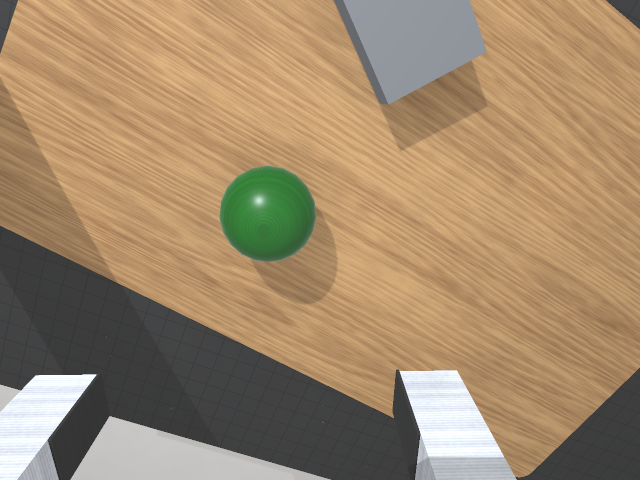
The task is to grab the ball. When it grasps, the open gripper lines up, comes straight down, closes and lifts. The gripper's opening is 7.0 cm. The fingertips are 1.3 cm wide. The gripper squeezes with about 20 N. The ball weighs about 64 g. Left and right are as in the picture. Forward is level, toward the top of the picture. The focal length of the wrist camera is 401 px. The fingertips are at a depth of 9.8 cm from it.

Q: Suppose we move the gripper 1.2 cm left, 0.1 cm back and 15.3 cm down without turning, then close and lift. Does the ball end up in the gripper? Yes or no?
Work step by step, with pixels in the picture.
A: Open fingertips: (205, 218) and (321, 218)
Their height above the table: 3.6 cm
Way in: clear.
The fingers overlap it by 2.3 cm from their tips.
Width at the pads: 5.6 cm
Once gripped, the pads press on it about 10° from head-on.
Weight: about 64 g
Center of mass: (268, 214), 0.1 cm horizontally from the middle of where it's gripped
The pads can hold that.
Answer: Yes

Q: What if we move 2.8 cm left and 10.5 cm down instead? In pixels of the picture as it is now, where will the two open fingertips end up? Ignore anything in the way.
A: (149, 244) and (293, 244)

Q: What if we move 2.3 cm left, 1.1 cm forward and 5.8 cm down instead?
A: (112, 261) and (303, 261)

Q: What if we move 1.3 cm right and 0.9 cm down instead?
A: (172, 368) and (434, 365)

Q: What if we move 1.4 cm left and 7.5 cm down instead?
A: (156, 269) and (323, 268)

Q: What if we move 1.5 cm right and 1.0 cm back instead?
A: (173, 424) and (449, 419)

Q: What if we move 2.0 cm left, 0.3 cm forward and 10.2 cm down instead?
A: (161, 240) and (309, 240)

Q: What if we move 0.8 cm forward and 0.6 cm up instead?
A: (86, 383) and (401, 379)

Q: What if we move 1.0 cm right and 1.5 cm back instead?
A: (154, 440) and (426, 435)
